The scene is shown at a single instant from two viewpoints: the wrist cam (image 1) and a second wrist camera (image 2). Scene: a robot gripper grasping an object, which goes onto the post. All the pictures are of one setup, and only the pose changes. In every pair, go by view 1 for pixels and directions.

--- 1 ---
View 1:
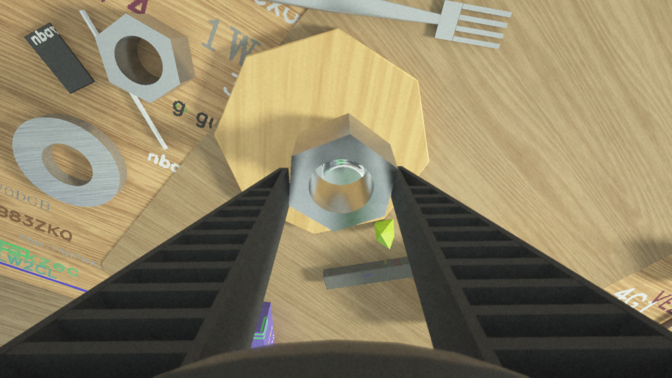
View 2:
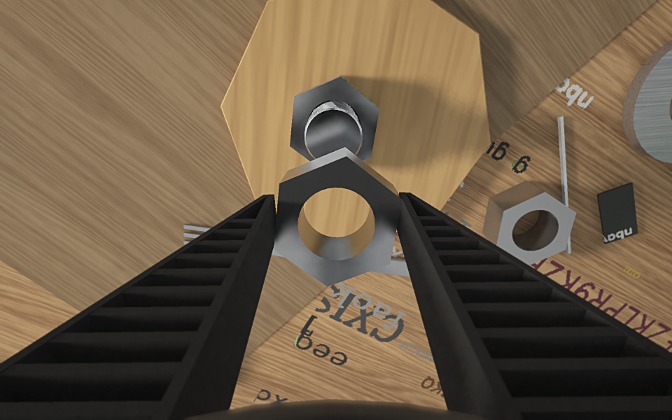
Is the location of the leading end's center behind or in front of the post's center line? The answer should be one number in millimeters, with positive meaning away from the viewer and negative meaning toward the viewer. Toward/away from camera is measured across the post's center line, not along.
-22.0
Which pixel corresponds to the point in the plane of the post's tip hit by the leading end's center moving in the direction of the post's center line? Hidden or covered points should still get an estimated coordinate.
[341, 146]

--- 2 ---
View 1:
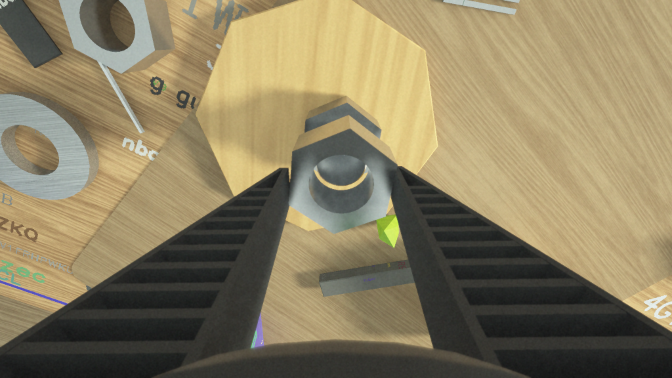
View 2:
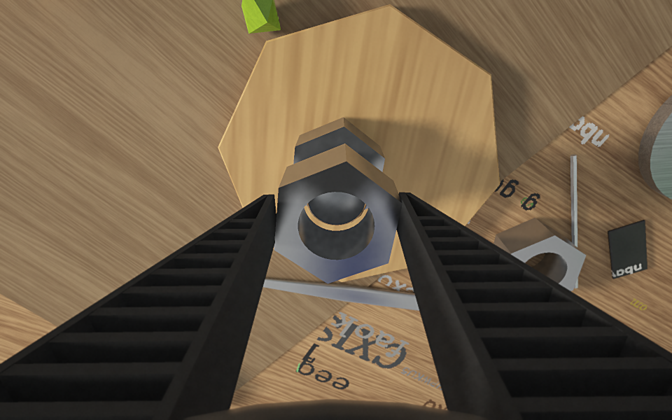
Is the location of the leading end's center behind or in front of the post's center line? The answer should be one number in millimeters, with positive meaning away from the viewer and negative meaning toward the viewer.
-0.1
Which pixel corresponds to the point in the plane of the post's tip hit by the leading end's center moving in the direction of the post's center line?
[341, 163]

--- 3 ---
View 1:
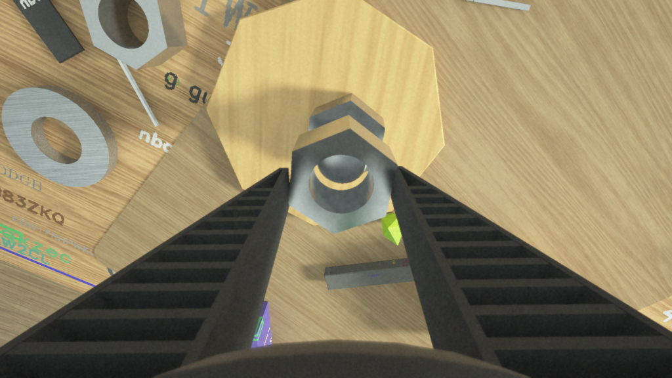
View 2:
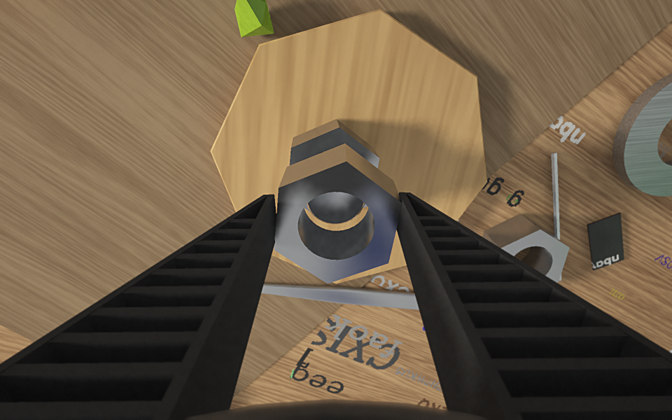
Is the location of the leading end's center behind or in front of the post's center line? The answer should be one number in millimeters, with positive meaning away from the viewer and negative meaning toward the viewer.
+0.1
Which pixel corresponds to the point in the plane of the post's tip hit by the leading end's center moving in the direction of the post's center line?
[341, 161]

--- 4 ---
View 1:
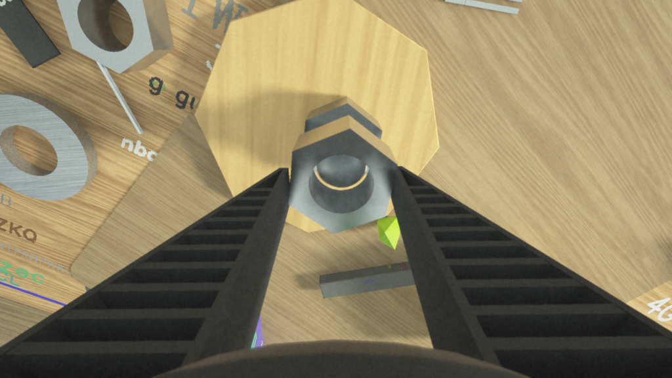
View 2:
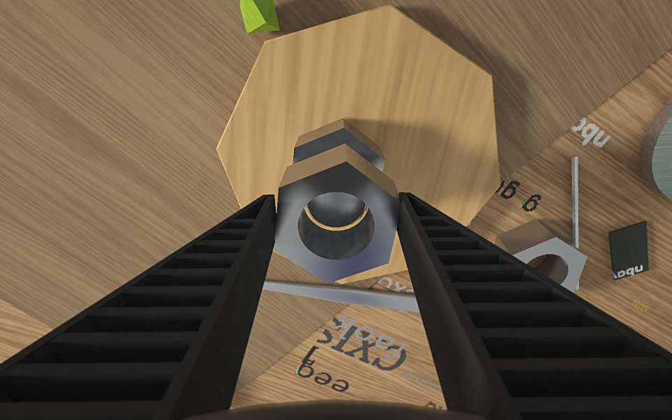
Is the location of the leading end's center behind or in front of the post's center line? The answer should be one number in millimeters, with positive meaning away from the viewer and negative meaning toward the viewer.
0.0
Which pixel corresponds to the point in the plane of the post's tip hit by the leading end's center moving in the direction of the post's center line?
[341, 164]

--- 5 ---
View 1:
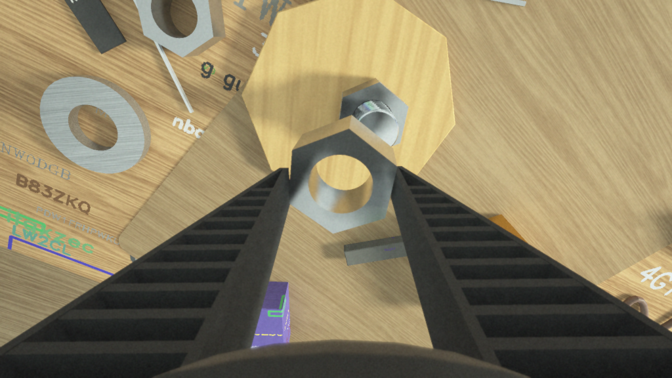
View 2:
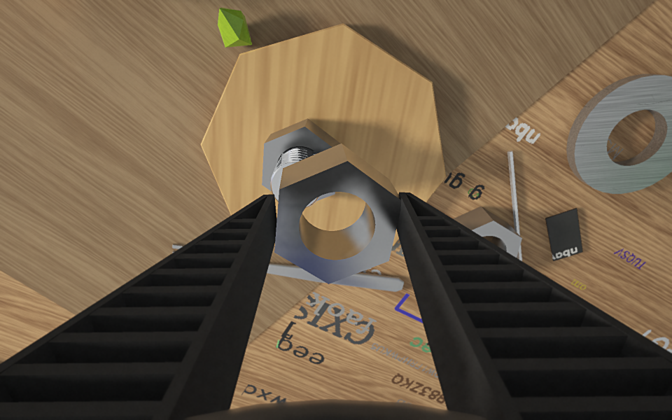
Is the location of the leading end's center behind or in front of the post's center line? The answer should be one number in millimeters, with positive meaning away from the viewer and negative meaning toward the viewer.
+2.2
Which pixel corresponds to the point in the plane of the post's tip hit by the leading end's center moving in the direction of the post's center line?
[343, 143]

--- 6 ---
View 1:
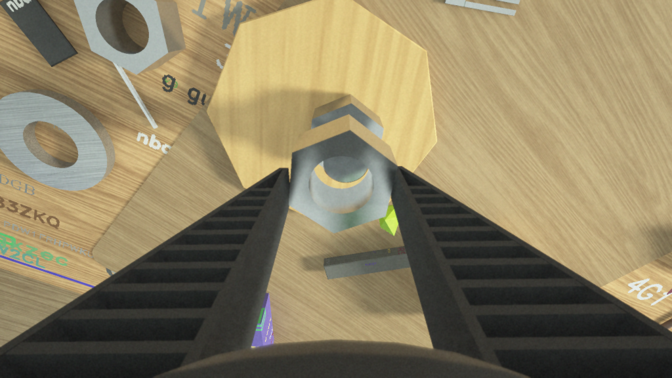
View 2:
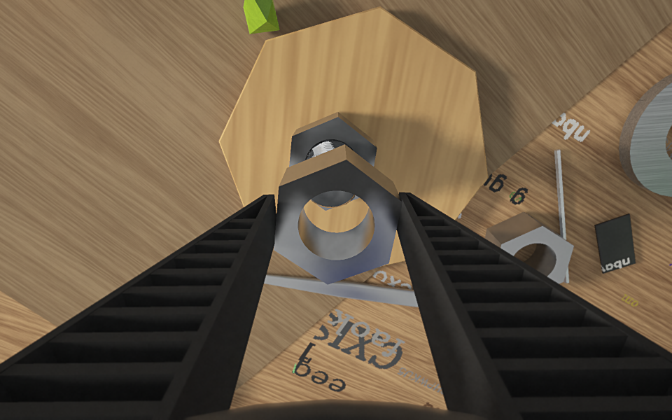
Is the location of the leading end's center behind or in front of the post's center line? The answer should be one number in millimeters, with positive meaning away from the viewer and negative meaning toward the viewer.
-4.9
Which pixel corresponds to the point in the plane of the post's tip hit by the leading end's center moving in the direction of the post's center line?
[341, 153]
